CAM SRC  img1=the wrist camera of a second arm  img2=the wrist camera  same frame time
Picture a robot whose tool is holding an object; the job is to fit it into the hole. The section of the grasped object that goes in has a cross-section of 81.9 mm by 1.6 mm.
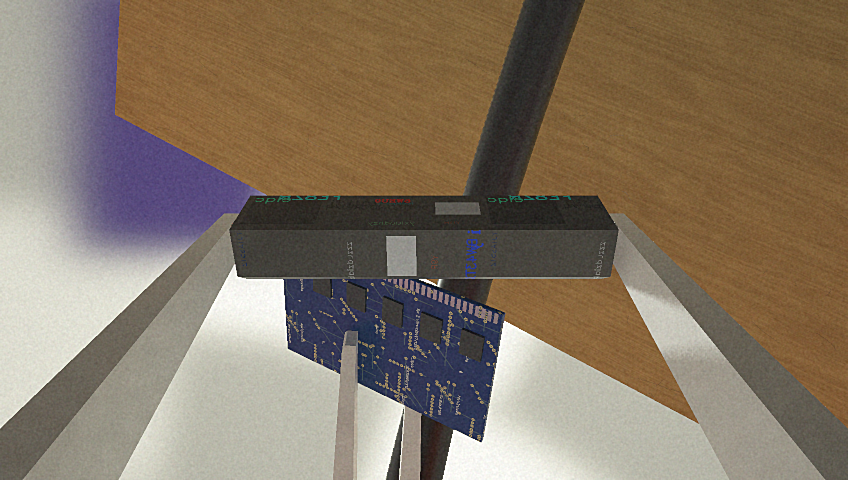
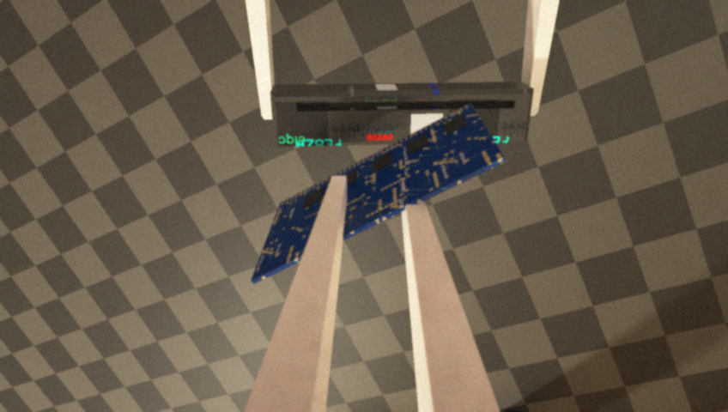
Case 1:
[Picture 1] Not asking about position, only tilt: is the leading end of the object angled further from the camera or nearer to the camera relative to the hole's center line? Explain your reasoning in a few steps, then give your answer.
Leading end at [383, 266]
50 mm back along its center line: [378, 384]
If it were straight, that would be at [387, 388]
The difference has a component of 4.8 px further from the camera
At about 1.96 px/mm, that's 4.8 / 1.96 = 2.4 mm
Its rear end leans asin(2.4 / 50) = 3° that way, so its leading end points nearer to the camera
So: nearer
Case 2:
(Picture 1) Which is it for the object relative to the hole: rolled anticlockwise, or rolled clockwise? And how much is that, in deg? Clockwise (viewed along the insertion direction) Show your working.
Across its leading end, its midline runs from [285, 229] to [498, 311]
Matched to the hole, that would run from [256, 259] to [508, 274]
So it's rolled about 30° anticlockwise
So: 30 degrees anticlockwise
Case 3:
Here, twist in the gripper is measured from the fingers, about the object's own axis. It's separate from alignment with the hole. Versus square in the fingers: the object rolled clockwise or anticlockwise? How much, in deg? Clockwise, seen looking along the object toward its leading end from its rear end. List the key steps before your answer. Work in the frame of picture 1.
Across its leading end, its midline runs from [285, 229] to [498, 311]
Square in the fingers, that would run from [256, 259] to [508, 274]
So it's rolled about 30° anticlockwise
So: 30 degrees anticlockwise
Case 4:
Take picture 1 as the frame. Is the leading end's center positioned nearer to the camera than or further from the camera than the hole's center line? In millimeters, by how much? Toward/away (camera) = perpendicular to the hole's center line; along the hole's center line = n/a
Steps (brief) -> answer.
Picture 1: leading end at [383, 266], hole at [428, 271]
Picture 2: leading end at [371, 156], hole at [406, 105]
Let g be the gap along the axis, d the offset away from picture 1's camera, and s the offset to the right in picture 1
s ≈ -13.2 mm
In picture 1 it looks -1.3 mm out along the axis: 0.85 g - 0.52 d - 0.02 s = -1.3
In picture 2 it looks 10.0 mm out along the axis: 0.26 g + 0.82 d + 0.51 s = 10.0
Solving: g = 8.9 mm, d = 17.6 mm
So: 17.6 mm further
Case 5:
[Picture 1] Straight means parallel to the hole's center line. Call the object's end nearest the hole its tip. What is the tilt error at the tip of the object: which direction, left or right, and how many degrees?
Right, 4°
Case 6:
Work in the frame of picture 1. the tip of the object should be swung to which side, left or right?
left
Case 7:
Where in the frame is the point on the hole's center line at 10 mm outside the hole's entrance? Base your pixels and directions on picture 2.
[410, 112]
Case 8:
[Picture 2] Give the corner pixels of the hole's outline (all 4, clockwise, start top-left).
[297, 103], [514, 100], [513, 108], [297, 111]
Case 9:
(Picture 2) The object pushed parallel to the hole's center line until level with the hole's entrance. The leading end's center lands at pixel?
[370, 149]
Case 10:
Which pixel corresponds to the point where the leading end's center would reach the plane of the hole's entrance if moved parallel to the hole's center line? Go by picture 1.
[382, 241]
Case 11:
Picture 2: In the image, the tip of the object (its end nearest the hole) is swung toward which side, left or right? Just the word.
right
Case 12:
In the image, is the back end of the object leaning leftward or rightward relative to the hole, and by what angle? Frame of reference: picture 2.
Leftward, 5°
